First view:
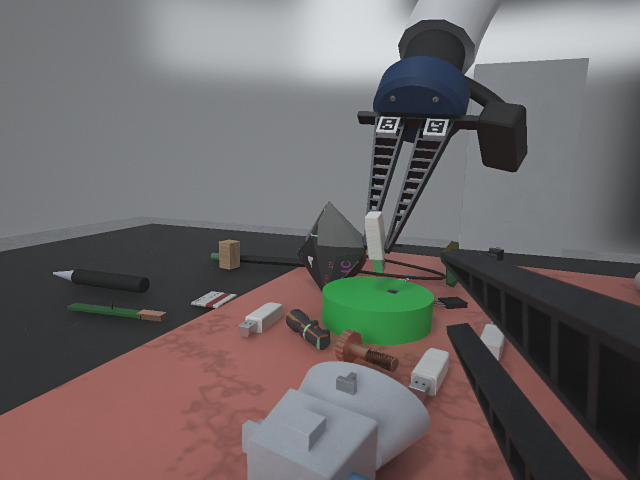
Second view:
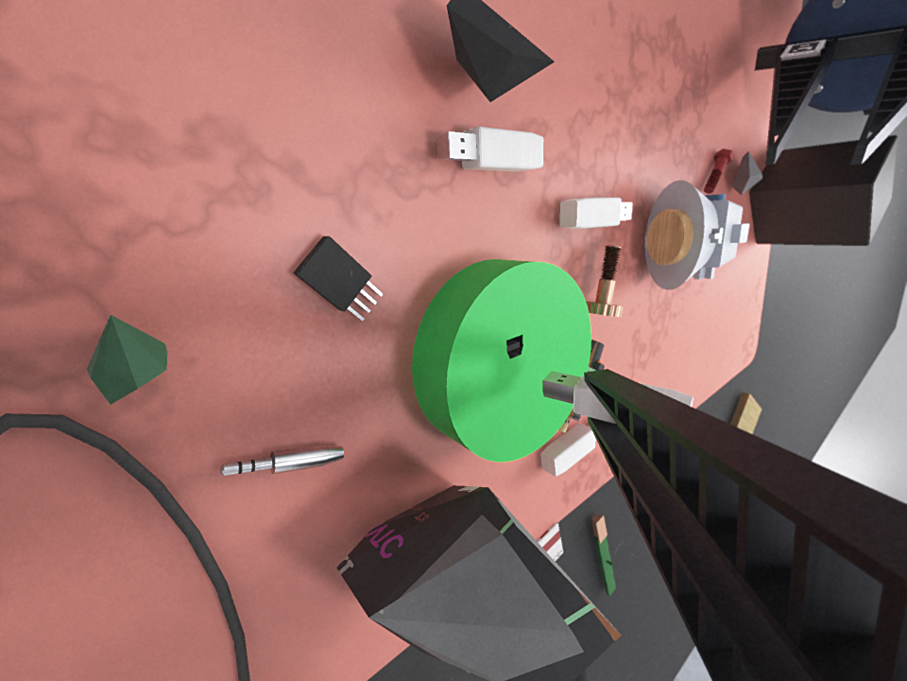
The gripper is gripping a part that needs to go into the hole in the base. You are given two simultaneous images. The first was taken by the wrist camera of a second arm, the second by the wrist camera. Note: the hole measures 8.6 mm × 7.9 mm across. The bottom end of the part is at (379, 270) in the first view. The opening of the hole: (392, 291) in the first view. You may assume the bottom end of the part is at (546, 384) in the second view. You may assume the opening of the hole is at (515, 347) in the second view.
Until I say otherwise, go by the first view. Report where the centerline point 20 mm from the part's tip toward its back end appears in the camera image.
(376, 246)
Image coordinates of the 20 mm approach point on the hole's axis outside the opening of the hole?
(394, 265)
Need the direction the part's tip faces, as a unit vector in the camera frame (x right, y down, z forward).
[0.17, 0.89, 0.43]
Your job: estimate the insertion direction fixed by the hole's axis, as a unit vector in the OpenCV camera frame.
[-0.02, 0.98, 0.19]
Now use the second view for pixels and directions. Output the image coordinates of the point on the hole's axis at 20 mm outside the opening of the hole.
(557, 359)
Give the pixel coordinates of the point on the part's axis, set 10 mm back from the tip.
(573, 390)
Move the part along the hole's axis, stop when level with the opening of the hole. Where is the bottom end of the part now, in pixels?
(516, 373)
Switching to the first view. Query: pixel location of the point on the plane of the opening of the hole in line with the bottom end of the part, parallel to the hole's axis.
(378, 289)
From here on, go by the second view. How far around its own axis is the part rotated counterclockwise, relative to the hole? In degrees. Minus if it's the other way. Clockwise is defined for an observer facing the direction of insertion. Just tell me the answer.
2
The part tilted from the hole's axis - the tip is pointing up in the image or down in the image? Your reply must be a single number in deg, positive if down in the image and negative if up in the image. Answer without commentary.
6
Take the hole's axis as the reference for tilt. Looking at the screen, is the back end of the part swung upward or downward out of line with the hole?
upward
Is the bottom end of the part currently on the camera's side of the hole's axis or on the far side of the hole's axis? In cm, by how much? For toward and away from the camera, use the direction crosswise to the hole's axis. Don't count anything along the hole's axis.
0.56 cm to the far side
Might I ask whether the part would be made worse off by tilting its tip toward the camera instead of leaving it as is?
Yes
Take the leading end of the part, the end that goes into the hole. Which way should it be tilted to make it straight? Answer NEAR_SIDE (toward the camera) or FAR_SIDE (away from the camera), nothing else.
FAR_SIDE
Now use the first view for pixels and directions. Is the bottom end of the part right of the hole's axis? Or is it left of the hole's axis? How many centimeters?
1.04 cm left
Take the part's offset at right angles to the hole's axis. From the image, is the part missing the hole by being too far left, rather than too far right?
Yes
